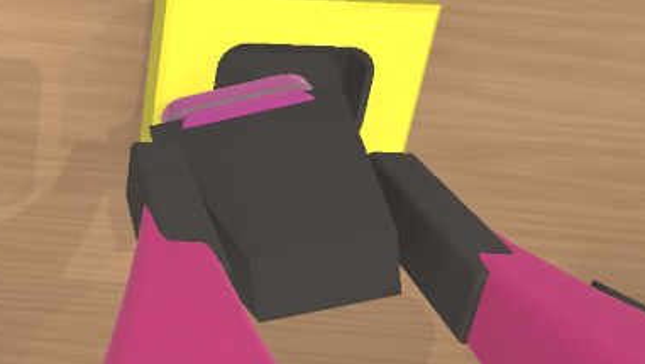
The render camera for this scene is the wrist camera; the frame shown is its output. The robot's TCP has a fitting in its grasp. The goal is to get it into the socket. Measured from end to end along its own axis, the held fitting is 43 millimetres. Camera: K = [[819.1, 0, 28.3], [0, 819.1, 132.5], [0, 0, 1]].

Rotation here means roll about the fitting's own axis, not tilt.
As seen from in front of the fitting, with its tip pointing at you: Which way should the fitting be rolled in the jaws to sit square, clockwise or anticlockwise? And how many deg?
anticlockwise, 17°
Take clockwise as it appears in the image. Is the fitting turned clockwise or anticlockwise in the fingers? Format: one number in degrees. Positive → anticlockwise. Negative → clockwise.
+17
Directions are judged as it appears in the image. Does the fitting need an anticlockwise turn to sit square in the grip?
no
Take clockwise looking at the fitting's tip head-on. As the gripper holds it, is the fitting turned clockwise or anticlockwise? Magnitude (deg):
clockwise, 17°
